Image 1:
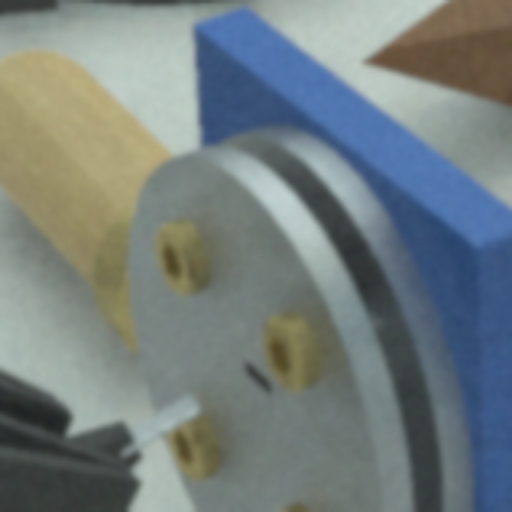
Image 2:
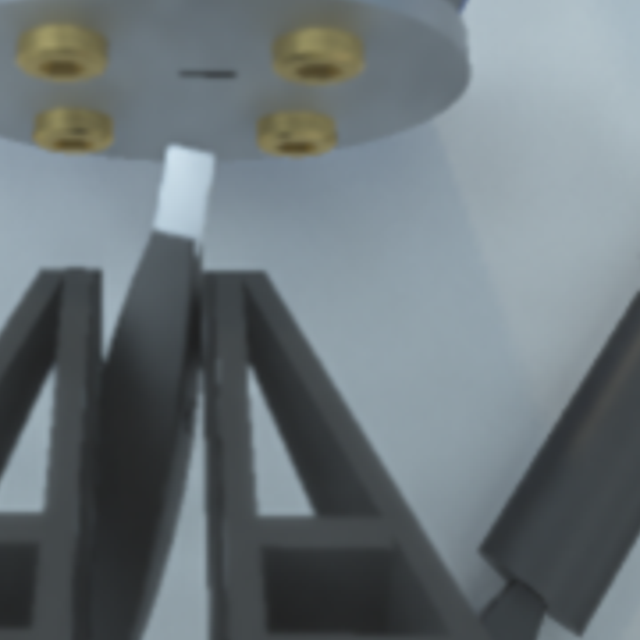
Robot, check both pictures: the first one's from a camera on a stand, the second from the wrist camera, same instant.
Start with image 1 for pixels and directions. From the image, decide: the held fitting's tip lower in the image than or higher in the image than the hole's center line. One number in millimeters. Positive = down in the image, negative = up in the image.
0.2
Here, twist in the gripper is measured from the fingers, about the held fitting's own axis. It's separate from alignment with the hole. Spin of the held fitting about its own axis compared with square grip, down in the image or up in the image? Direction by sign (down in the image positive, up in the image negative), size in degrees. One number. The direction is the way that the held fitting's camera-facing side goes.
-17
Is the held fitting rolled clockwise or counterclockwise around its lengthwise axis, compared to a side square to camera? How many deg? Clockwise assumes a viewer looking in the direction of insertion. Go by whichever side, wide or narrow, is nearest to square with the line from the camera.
Unclear from this view: somewhere between 38 degrees clockwise and 4 degrees clockwise. A closer look or another angle would help.
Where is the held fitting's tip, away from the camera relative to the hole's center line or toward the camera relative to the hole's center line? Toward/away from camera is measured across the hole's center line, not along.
Away
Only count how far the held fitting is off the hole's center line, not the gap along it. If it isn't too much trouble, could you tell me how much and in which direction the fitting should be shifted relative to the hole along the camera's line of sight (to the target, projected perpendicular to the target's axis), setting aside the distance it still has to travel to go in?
1.5 mm toward the camera
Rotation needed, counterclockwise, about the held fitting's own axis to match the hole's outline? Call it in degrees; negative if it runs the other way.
-15
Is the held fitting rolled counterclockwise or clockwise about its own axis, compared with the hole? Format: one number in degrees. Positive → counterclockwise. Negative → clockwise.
15
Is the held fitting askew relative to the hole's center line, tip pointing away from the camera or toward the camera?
Toward
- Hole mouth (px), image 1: (258, 377)
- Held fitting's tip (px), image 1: (196, 403)
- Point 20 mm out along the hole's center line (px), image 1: (35, 462)
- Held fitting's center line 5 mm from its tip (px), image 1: (140, 435)
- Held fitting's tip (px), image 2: (192, 150)
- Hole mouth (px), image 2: (208, 74)
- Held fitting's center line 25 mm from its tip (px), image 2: (123, 534)
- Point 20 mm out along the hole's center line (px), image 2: (210, 378)
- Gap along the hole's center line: 5.1 mm
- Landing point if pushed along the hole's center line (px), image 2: (192, 78)
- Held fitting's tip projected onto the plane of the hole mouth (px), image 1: (251, 382)
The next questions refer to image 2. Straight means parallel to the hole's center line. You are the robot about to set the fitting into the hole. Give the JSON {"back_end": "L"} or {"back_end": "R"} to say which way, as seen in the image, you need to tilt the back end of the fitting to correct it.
{"back_end": "R"}
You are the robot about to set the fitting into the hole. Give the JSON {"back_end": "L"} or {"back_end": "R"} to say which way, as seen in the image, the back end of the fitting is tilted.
{"back_end": "L"}
